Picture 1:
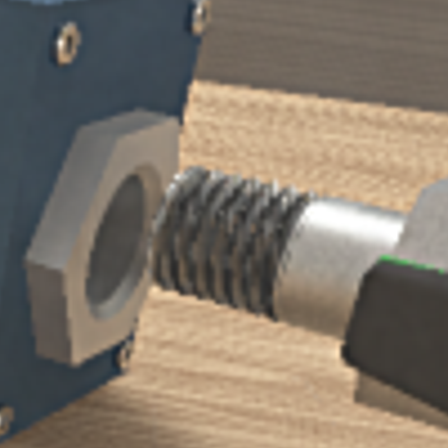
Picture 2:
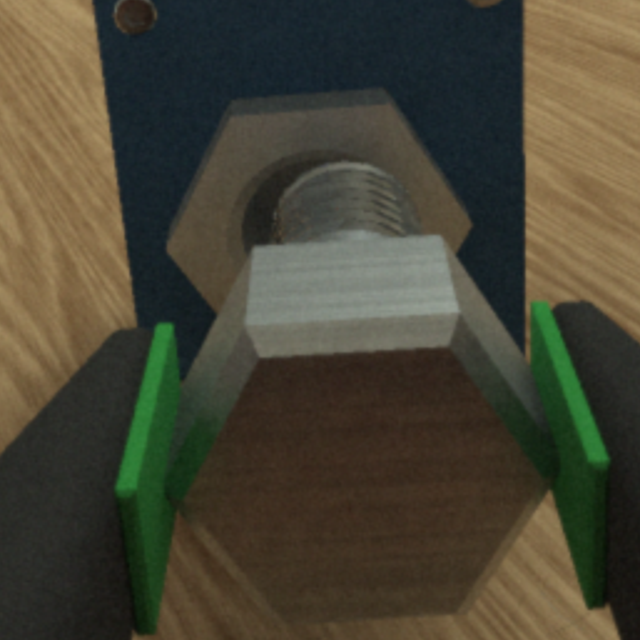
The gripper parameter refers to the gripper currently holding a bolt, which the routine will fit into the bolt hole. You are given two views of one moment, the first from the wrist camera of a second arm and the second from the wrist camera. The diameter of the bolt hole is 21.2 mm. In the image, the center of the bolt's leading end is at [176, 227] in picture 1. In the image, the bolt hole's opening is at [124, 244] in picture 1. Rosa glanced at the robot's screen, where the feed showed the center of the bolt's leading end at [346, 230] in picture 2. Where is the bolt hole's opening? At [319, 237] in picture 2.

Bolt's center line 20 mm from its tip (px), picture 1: [289, 256]
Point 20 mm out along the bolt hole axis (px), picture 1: [236, 274]
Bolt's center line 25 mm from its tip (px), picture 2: [351, 317]
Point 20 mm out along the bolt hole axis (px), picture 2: [328, 304]
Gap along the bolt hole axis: 7 mm
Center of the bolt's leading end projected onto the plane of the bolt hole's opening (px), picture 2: [342, 209]
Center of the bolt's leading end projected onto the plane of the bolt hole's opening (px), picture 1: [139, 217]
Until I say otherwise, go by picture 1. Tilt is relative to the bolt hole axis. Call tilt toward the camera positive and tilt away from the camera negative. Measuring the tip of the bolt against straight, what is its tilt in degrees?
-2.7°
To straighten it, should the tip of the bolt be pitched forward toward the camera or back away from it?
The tip should be pitched forward toward the camera.
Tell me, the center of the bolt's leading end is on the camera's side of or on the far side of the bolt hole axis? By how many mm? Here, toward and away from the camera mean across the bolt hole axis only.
2 mm to the far side
